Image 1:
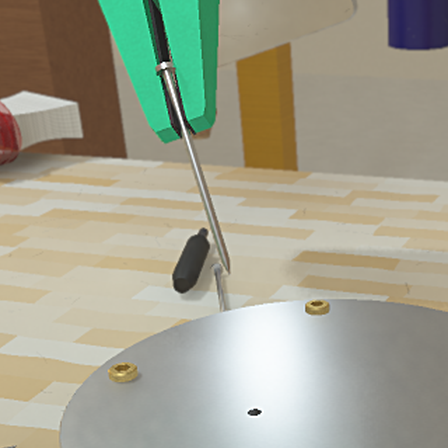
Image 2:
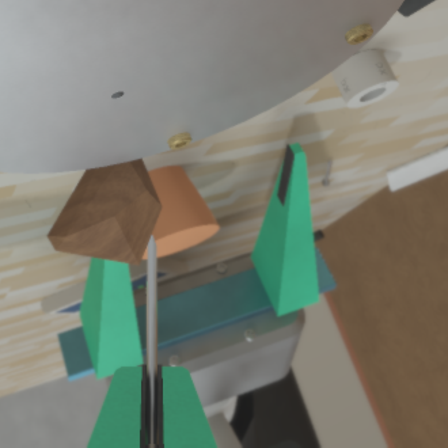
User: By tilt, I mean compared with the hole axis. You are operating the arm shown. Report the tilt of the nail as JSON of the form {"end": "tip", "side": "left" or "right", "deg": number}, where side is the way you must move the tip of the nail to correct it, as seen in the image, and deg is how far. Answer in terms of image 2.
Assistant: {"end": "tip", "side": "left", "deg": 14}

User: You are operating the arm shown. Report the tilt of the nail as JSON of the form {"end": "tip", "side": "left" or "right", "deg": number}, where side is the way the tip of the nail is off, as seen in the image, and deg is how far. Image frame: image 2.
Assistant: {"end": "tip", "side": "right", "deg": 14}

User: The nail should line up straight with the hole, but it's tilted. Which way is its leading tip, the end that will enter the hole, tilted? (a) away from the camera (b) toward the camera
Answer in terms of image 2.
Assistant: a

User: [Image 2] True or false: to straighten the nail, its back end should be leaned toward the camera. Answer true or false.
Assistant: false

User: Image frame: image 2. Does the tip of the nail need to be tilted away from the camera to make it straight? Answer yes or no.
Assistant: no

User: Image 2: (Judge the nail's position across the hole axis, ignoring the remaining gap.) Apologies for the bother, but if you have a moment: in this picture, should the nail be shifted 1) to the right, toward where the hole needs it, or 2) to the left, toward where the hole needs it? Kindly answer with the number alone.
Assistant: 1
